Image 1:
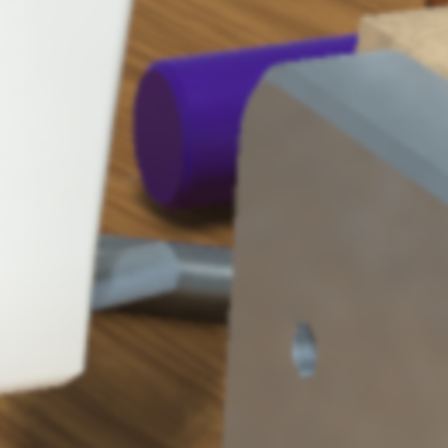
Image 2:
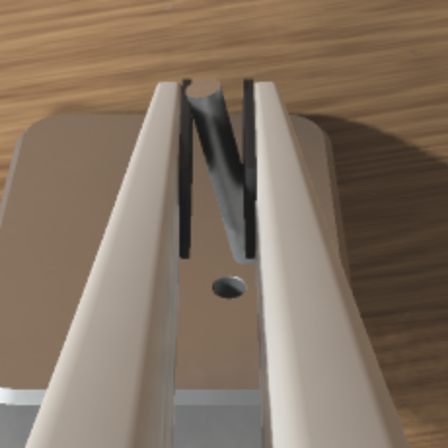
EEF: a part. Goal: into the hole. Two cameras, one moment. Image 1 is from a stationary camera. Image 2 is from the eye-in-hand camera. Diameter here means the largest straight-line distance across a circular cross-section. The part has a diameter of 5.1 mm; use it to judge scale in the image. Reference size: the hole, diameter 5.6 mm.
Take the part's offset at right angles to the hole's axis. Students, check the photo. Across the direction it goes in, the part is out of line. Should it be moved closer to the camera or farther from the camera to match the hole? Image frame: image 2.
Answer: Farther

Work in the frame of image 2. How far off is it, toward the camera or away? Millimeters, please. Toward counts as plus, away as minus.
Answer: +9.8 mm

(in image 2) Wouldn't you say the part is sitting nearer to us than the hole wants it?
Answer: Yes

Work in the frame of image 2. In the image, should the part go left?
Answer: Yes

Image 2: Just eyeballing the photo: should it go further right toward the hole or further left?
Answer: It should go further left.

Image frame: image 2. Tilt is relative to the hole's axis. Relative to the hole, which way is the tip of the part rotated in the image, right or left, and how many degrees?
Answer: Right, 13 degrees

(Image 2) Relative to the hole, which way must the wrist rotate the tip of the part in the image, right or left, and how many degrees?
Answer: Left, 13 degrees
